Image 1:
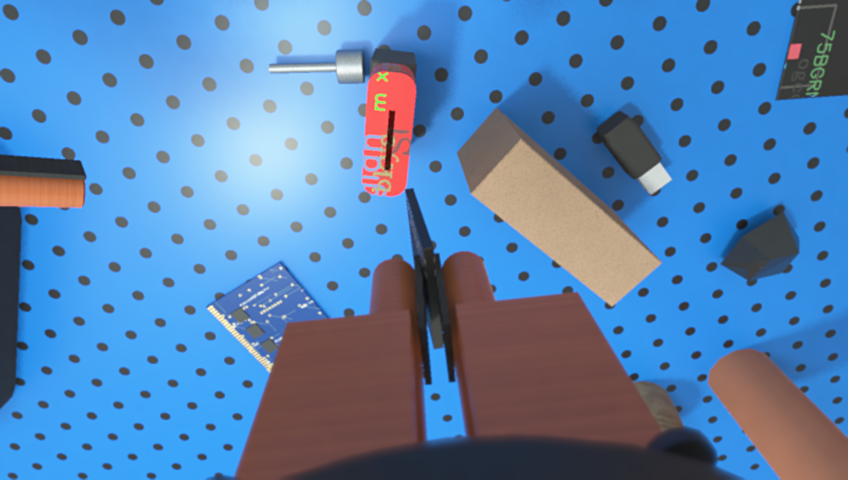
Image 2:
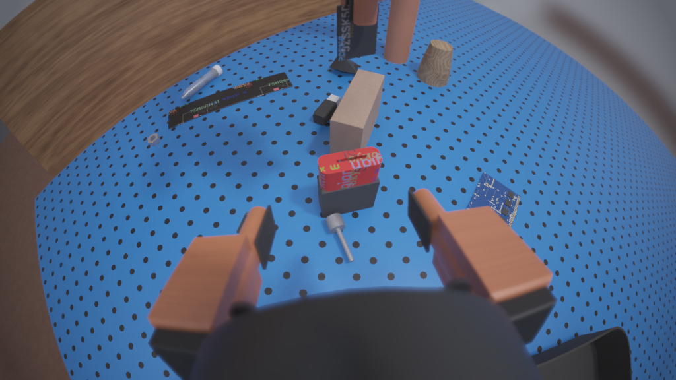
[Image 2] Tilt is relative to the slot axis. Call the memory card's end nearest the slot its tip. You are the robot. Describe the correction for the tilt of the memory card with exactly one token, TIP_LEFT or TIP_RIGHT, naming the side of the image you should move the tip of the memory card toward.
TIP_LEFT

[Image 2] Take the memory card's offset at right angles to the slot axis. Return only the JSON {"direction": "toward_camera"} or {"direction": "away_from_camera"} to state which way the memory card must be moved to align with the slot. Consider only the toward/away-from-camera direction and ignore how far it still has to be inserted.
{"direction": "toward_camera"}

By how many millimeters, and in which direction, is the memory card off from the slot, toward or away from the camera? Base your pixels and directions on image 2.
7 mm away from the camera

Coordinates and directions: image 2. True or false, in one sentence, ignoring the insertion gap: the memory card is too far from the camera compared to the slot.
True, it is too far from the camera.

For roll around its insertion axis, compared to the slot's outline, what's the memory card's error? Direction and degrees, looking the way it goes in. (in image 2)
Counterclockwise 12°

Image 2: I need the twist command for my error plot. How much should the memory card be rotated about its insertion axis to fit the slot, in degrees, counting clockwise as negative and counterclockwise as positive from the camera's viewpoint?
-12°

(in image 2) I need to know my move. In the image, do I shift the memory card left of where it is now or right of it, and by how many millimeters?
Right of it, 3 mm

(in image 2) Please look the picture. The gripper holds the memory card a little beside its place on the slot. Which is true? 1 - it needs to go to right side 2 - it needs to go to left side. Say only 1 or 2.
1

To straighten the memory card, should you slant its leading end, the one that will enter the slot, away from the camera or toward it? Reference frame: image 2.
away
